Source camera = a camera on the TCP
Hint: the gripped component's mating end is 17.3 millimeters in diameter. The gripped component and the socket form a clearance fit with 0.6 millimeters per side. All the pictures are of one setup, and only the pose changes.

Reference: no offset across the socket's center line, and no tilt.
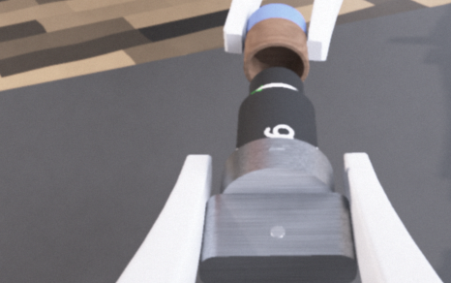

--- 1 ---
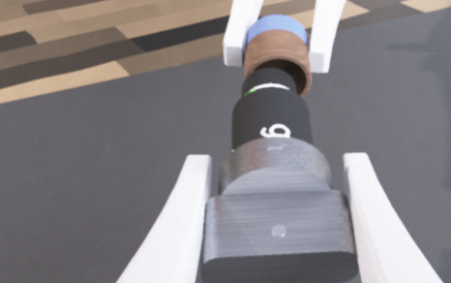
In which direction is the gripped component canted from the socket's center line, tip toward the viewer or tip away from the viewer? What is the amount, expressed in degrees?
0°
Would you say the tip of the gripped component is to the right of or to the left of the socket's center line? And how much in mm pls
Left, 3 mm
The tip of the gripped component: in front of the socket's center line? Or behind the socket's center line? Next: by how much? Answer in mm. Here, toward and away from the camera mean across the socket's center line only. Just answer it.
0 mm
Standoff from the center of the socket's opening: 3 mm

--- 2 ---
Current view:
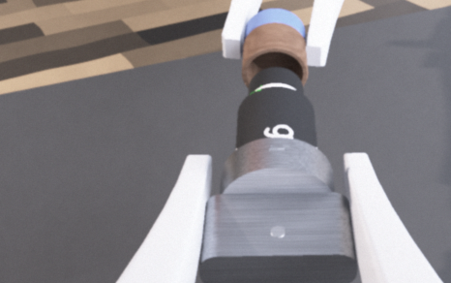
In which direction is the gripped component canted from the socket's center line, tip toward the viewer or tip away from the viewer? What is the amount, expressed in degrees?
0°
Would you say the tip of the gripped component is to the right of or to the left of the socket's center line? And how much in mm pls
0 mm
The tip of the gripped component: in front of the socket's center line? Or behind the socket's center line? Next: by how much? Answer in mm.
0 mm
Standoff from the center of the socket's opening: 7 mm

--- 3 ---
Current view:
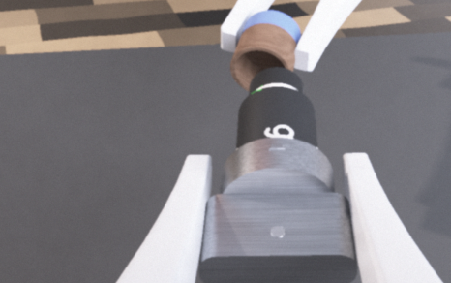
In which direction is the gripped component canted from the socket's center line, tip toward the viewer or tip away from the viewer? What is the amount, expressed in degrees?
Away, 3°
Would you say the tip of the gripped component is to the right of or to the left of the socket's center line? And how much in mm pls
Right, 7 mm
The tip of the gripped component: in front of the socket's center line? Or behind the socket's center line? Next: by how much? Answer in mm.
In front, 9 mm
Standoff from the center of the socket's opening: 16 mm

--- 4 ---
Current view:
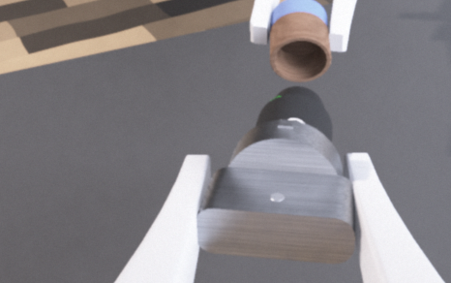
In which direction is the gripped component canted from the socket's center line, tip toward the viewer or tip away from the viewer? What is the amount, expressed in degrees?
Away, 21°
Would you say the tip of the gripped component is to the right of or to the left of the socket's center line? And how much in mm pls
Left, 2 mm
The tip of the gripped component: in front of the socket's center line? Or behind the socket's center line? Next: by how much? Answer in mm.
Behind, 1 mm
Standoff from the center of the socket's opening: 23 mm

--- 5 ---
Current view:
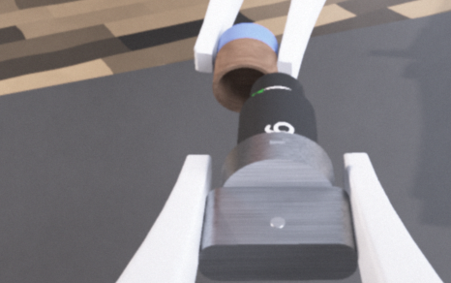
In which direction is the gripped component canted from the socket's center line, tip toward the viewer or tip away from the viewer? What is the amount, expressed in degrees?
Away, 5°
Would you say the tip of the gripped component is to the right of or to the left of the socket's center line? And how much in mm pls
Right, 10 mm
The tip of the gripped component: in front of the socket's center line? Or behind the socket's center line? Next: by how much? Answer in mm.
In front, 3 mm
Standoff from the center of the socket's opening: 5 mm

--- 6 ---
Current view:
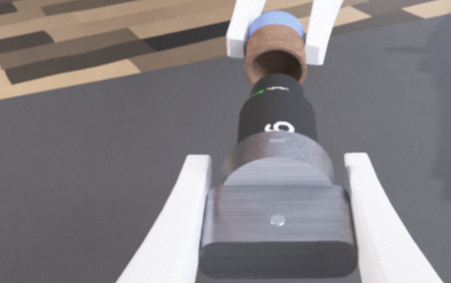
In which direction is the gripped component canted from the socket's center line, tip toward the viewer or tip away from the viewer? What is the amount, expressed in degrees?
Away, 4°
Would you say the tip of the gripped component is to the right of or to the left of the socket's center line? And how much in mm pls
0 mm
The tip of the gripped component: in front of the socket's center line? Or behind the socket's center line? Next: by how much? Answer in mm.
In front, 5 mm
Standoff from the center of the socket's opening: 20 mm

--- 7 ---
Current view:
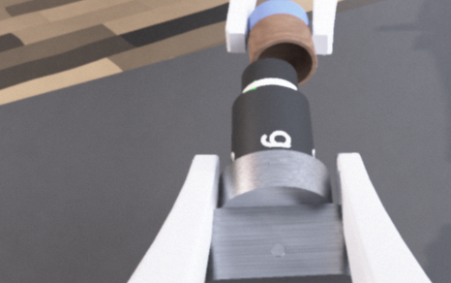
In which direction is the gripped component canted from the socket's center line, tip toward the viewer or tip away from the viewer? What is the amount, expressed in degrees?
Toward, 10°
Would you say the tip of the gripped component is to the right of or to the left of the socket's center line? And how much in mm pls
Left, 5 mm
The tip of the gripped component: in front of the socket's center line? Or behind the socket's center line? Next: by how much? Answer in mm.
In front, 2 mm
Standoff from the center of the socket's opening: 7 mm
